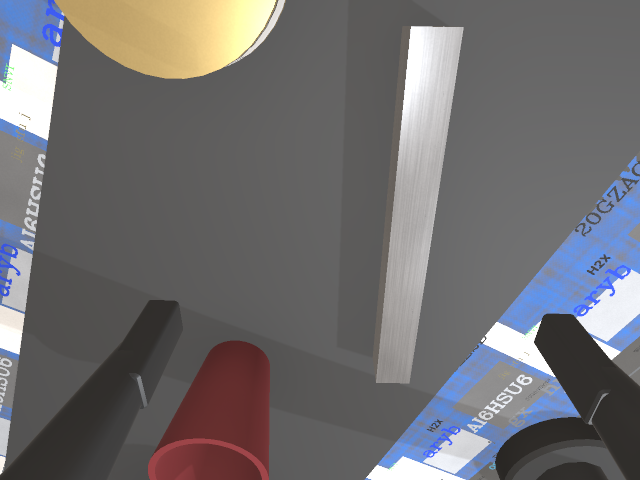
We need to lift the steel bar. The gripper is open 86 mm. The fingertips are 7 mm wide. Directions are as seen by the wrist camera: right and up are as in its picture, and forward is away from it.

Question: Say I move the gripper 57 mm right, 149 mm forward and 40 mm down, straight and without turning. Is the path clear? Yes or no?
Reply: Yes

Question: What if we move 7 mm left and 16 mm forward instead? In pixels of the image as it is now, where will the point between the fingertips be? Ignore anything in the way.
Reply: [329, 311]

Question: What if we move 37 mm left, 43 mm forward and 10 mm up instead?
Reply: [242, 268]
